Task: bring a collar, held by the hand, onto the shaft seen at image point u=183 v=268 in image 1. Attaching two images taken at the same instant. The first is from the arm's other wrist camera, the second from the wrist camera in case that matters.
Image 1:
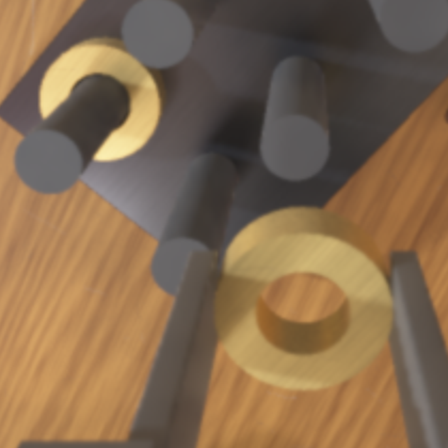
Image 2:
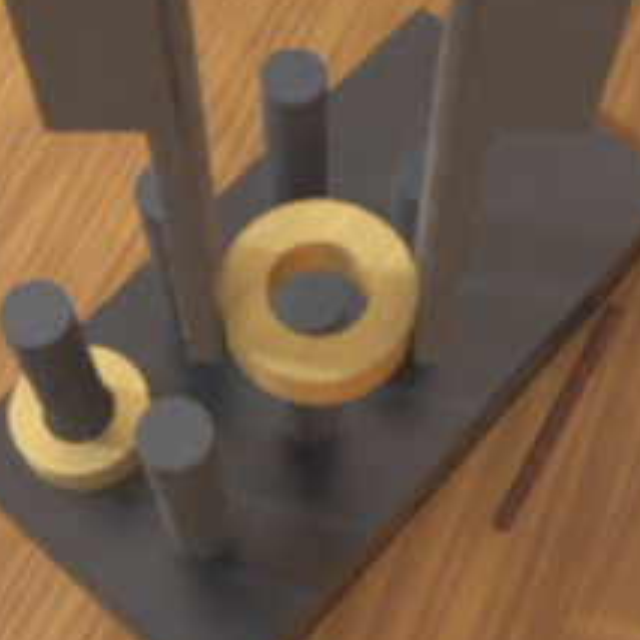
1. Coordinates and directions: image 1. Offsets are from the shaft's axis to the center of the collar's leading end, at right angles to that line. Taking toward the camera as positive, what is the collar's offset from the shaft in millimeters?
14.9 mm
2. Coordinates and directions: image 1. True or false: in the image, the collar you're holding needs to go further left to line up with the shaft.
True
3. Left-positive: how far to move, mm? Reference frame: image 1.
24.8 mm
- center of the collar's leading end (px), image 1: (303, 283)
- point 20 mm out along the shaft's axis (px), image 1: (169, 312)
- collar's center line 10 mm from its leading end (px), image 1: (303, 311)
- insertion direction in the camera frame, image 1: [0.00, -0.27, 0.96]
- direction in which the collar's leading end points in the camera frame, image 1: [0.01, -0.32, 0.95]
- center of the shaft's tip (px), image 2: (173, 432)
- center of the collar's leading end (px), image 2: (318, 315)
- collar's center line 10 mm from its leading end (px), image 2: (318, 290)
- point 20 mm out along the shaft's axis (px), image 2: (160, 389)
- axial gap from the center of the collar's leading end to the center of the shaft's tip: 27.2 mm
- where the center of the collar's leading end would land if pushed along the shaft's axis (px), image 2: (319, 381)
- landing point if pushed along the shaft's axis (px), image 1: (304, 225)
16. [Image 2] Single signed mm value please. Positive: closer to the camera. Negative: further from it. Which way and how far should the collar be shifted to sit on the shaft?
6.0
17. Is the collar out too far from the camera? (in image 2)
Yes
